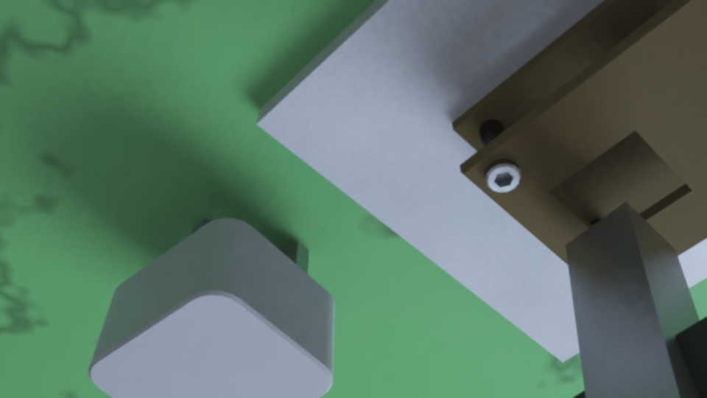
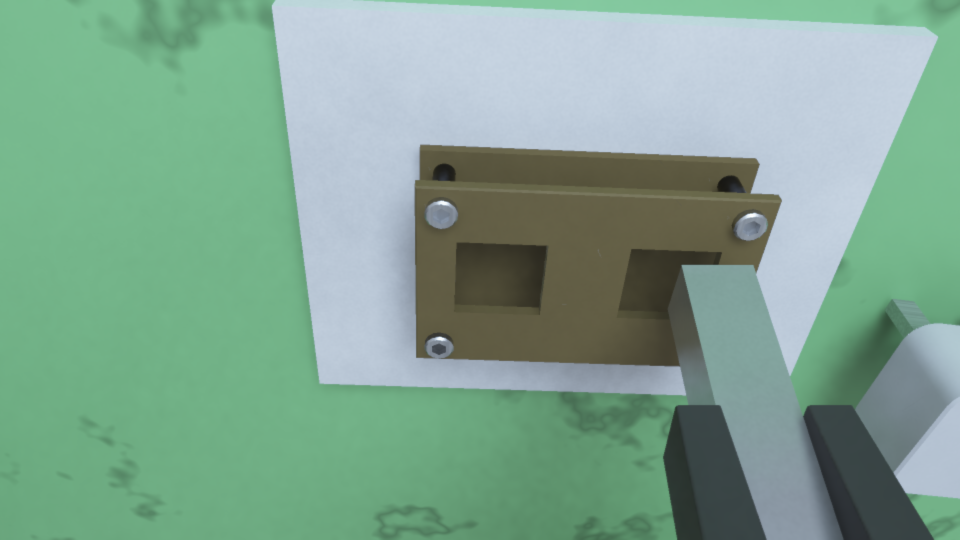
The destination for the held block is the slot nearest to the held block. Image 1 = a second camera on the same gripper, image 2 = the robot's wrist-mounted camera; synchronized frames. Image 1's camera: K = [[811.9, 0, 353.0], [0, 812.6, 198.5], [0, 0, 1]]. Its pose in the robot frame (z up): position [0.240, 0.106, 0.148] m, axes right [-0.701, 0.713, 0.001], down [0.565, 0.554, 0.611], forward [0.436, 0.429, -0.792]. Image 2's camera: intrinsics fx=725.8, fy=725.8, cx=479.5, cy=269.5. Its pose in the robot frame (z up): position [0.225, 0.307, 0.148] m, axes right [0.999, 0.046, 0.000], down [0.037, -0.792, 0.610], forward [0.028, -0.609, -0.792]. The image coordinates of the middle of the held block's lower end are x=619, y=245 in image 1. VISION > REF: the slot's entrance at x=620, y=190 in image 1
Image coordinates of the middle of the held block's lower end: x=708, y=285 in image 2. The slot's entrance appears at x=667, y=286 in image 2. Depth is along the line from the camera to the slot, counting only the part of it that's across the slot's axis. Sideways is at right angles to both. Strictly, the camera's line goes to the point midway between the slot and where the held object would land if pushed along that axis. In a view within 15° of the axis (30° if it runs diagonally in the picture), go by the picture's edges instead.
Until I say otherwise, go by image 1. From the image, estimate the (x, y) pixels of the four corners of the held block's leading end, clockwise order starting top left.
x=570, y=243, x=625, y=204, x=669, y=247, x=613, y=284
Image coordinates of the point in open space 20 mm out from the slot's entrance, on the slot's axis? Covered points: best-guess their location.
x=650, y=260
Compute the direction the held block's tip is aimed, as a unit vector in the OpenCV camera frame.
[0.15, -0.49, 0.86]
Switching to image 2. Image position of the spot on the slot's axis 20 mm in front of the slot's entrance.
x=688, y=349
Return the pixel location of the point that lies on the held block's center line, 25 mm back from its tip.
x=736, y=388
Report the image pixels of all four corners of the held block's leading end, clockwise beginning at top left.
x=683, y=264, x=747, y=264, x=731, y=304, x=670, y=304
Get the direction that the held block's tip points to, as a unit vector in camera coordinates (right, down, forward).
[0.00, -0.76, 0.65]
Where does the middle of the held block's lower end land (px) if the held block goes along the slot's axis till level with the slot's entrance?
x=700, y=266
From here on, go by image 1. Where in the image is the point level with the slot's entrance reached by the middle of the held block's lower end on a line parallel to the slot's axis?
x=611, y=224
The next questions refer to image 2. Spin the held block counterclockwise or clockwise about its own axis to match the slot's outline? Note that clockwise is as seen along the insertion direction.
Clockwise
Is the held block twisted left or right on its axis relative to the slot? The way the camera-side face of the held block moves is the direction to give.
Left
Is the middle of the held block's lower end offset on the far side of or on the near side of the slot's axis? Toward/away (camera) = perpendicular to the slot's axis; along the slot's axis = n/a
Near side
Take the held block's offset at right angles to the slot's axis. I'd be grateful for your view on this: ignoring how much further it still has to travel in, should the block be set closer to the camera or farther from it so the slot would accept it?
farther
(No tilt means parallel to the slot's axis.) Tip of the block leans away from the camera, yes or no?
No
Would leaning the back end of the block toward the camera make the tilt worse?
No
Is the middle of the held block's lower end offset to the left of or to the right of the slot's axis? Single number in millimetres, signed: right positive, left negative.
8.0
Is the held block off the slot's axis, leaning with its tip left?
No
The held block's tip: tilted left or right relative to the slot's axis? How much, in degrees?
4.7 degrees right
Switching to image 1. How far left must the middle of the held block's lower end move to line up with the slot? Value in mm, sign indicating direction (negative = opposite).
-4.0
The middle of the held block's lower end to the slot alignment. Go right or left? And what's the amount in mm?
4.0 mm right
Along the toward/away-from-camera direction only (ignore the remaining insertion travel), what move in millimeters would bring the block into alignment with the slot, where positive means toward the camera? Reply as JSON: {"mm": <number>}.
{"mm": 7.3}
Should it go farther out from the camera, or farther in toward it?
Farther in toward the camera, 7.3 mm.
